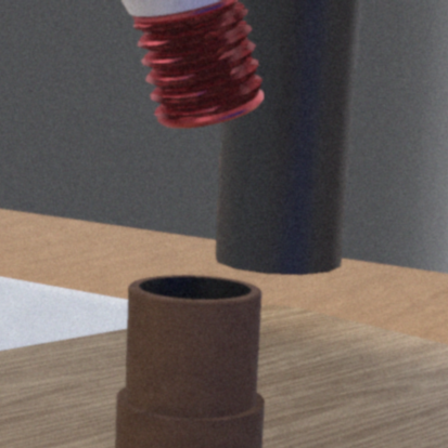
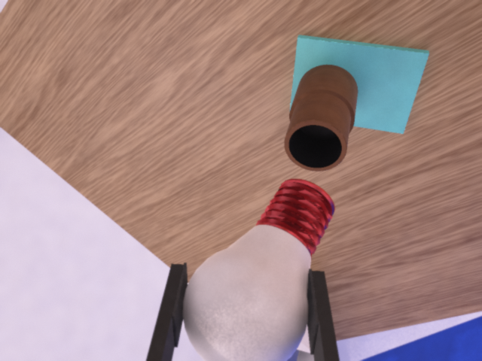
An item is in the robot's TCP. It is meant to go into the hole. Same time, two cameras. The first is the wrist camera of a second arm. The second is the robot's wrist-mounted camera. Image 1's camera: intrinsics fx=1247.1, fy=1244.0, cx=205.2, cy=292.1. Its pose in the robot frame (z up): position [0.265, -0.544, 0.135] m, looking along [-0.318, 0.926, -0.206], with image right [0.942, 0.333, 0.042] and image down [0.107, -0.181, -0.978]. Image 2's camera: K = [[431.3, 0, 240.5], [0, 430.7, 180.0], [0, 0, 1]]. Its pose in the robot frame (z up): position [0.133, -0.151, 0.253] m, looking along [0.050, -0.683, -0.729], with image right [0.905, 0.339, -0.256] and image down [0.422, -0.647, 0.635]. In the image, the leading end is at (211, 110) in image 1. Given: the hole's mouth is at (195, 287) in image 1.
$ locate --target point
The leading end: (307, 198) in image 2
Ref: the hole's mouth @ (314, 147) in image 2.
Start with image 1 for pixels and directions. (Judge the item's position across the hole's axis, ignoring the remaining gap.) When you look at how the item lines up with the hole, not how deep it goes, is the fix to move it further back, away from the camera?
No
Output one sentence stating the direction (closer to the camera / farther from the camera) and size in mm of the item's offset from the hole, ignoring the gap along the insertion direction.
The item is 3.2 mm farther from the camera.
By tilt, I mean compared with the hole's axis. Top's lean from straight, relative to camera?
12° toward the camera.
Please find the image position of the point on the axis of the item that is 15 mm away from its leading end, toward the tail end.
(196, 47)
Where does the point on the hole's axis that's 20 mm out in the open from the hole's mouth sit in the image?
(198, 202)
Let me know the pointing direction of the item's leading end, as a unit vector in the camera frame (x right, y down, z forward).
[0.21, 0.89, 0.40]
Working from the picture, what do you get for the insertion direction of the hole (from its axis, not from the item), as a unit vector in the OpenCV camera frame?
[-0.04, 0.98, 0.21]
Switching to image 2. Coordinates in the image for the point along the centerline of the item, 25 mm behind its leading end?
(281, 244)
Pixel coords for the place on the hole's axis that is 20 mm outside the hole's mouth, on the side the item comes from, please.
(309, 172)
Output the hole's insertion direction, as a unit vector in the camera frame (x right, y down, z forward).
[0.26, -0.63, 0.73]
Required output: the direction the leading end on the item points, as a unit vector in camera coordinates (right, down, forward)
[0.49, -0.71, 0.51]
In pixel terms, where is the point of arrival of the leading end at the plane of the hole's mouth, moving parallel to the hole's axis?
(319, 142)
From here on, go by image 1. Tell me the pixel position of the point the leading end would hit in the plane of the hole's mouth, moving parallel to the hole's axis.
(203, 285)
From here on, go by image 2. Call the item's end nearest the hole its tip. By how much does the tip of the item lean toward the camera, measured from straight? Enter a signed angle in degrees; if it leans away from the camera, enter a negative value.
13°
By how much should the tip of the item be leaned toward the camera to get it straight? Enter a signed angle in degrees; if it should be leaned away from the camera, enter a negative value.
-13°
